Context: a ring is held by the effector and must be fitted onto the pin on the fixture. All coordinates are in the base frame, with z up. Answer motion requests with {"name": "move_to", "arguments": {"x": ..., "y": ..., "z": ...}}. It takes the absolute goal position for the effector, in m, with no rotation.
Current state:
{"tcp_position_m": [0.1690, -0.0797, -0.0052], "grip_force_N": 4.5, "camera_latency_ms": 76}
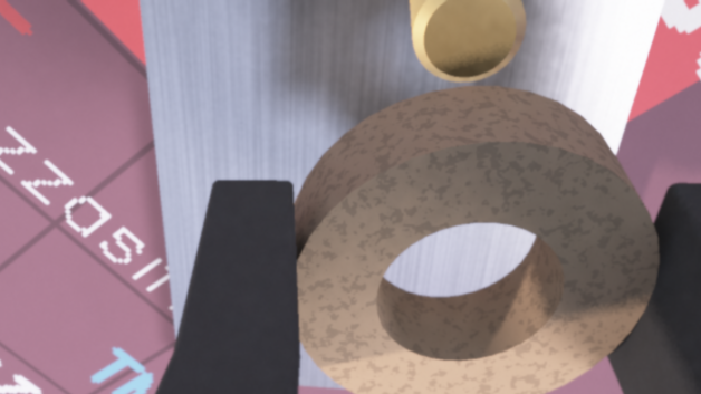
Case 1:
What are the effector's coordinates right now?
[0.1690, -0.0797, -0.0052]
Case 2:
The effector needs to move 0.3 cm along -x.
{"name": "move_to", "arguments": {"x": 0.1660, "y": -0.0797, "z": -0.0052}}
